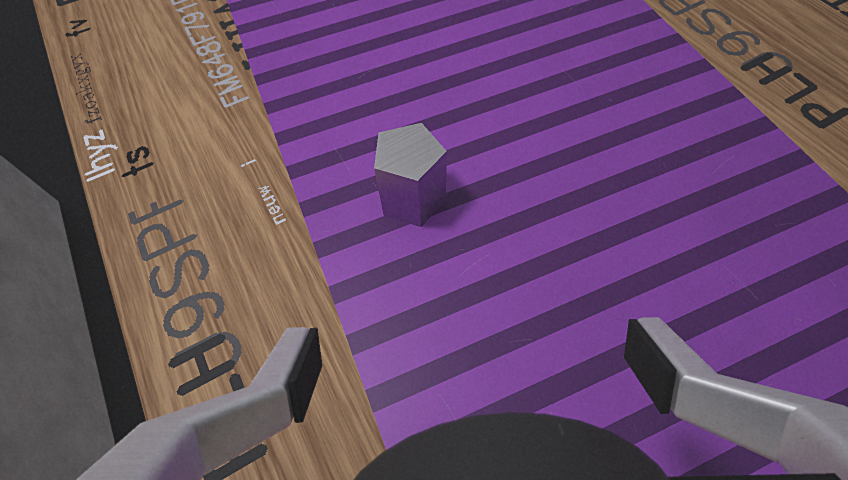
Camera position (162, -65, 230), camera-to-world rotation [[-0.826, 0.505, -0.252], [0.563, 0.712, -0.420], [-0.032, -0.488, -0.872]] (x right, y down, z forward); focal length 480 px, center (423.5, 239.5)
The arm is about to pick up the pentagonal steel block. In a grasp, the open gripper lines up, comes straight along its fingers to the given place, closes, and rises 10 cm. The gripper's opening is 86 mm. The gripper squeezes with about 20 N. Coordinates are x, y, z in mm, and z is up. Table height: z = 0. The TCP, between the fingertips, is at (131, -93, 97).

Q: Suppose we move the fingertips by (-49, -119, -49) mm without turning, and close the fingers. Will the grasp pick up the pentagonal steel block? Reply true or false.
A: false
